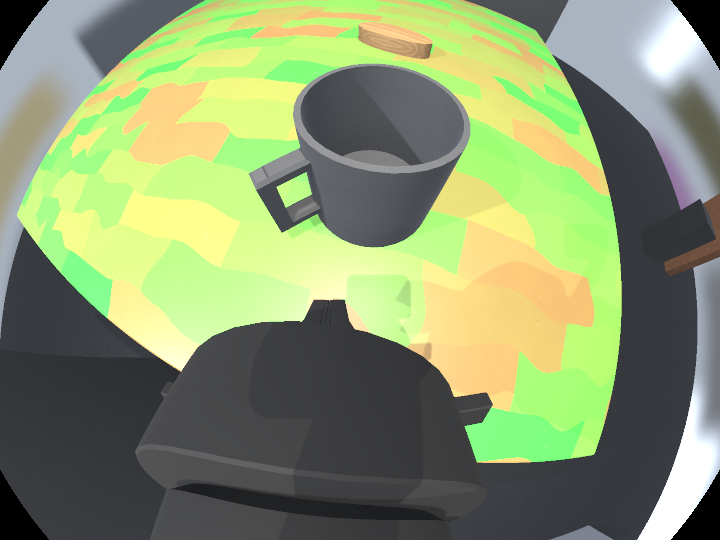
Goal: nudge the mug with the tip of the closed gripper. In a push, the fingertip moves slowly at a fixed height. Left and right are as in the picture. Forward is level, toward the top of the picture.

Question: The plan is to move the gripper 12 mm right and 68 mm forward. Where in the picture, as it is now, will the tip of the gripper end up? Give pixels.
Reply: (356, 182)

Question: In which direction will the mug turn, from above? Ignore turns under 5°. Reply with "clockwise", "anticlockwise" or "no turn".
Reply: no turn
